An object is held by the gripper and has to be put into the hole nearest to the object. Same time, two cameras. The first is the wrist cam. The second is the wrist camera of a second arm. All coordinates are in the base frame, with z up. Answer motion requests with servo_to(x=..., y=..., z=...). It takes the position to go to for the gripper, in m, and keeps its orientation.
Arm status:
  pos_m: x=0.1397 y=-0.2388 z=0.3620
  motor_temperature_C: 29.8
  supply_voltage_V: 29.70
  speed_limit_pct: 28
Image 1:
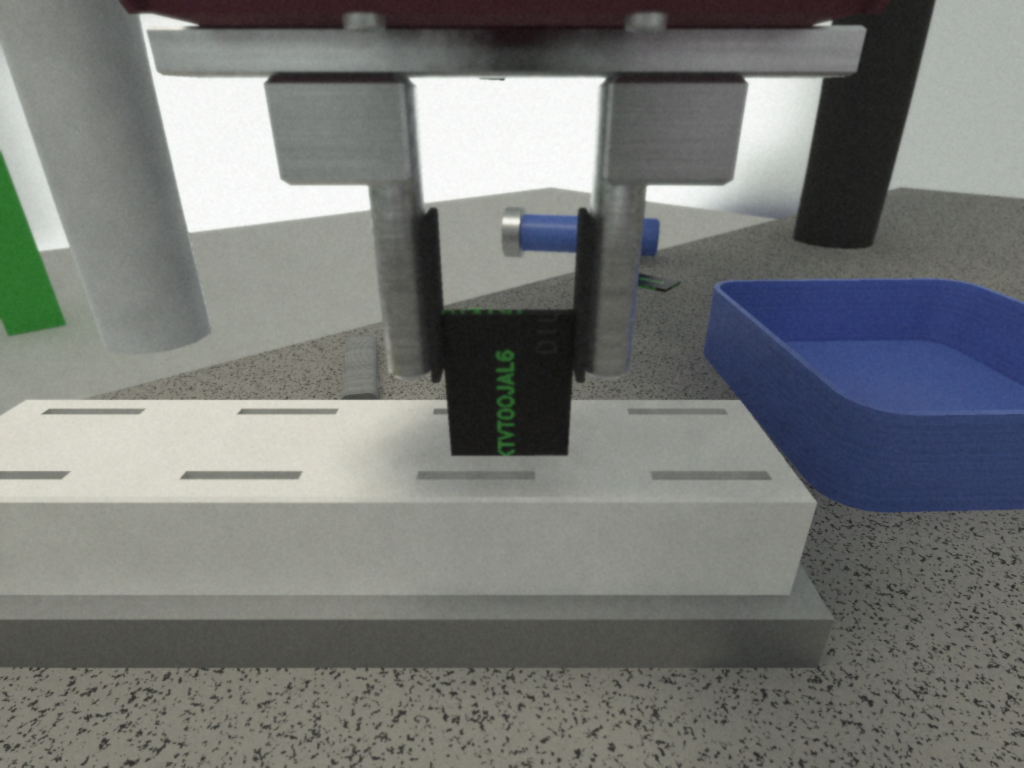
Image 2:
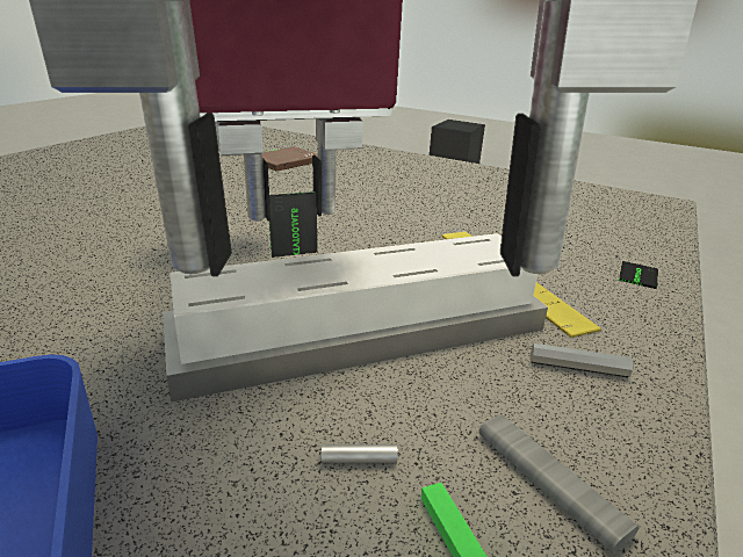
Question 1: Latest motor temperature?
29.8 C
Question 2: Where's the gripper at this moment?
x=0.1397 y=-0.2388 z=0.3620
